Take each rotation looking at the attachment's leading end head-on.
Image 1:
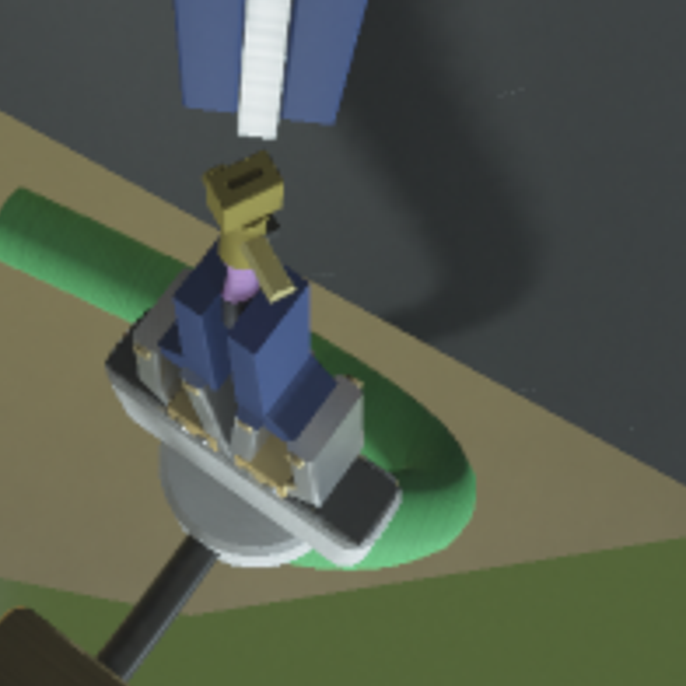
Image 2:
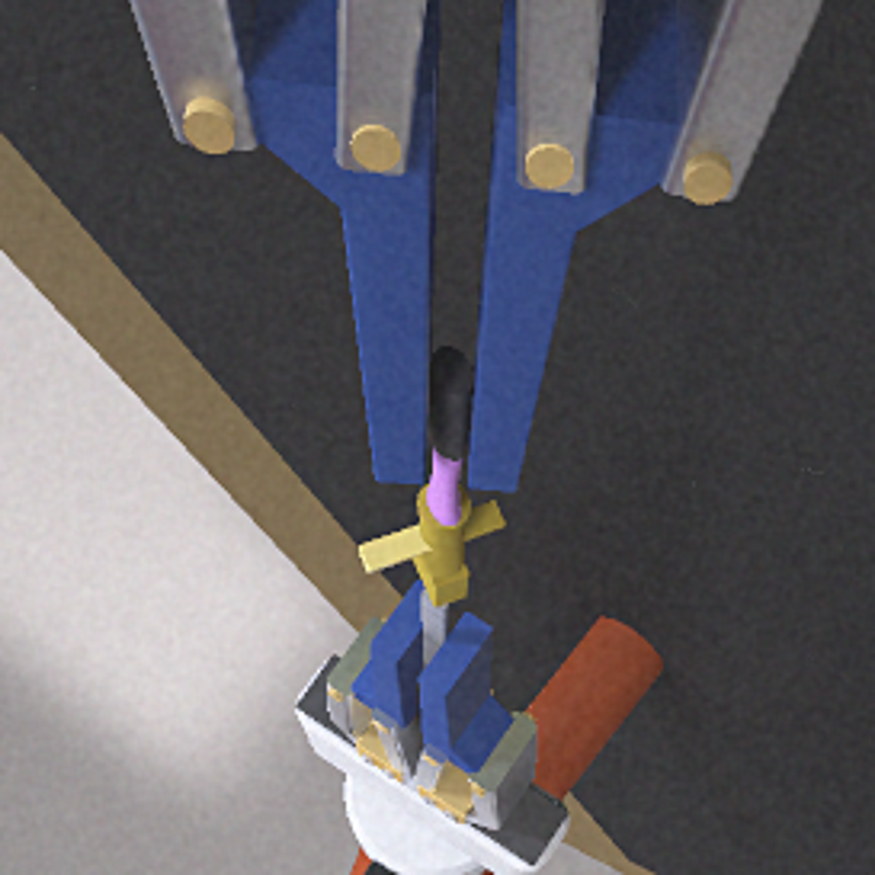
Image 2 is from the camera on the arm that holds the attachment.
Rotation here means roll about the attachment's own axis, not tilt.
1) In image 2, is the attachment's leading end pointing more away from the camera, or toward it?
Away
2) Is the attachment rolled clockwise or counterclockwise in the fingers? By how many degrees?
Clockwise, 26 degrees
